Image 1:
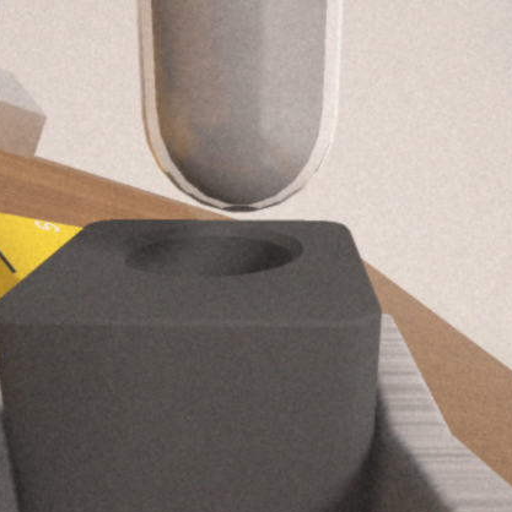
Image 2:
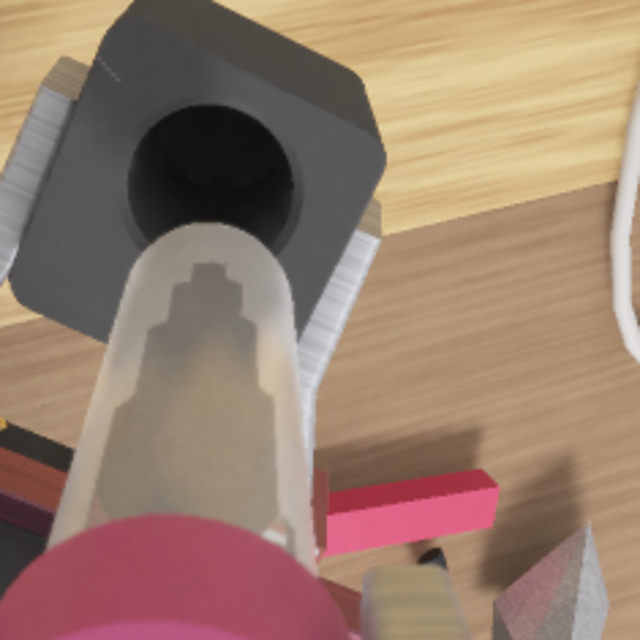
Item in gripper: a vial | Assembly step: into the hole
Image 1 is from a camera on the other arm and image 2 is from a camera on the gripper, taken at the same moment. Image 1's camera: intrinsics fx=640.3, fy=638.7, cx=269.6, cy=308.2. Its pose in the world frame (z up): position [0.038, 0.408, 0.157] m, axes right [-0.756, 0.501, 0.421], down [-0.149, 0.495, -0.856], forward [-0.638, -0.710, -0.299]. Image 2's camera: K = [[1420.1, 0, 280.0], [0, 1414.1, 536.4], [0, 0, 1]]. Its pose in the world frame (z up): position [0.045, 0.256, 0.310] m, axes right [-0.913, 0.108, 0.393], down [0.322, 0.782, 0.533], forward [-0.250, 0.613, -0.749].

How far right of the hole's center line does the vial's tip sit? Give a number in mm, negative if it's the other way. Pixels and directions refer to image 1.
4.0
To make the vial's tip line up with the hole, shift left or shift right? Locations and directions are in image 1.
Left
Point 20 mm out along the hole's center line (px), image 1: (204, 94)
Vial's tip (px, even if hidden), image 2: (210, 286)
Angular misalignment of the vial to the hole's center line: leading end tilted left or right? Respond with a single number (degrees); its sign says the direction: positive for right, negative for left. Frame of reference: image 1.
-0.8
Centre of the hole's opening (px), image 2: (209, 191)
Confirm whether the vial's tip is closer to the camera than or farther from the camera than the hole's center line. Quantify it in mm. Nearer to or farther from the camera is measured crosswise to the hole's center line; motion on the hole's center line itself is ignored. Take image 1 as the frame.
10.5 mm closer
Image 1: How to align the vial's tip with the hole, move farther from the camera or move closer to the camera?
Farther
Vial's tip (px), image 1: (240, 209)
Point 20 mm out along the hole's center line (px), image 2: (202, 227)
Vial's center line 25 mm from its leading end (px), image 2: (204, 342)
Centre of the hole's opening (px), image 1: (209, 247)
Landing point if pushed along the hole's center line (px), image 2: (212, 271)
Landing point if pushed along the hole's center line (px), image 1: (241, 270)
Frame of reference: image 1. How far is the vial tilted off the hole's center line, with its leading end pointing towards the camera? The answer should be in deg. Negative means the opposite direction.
1.3
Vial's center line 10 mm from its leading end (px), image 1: (240, 121)
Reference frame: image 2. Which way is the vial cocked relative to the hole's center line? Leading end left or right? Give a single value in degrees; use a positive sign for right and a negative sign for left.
-1.1
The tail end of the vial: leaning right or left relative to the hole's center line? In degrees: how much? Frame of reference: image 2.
1.1 deg right
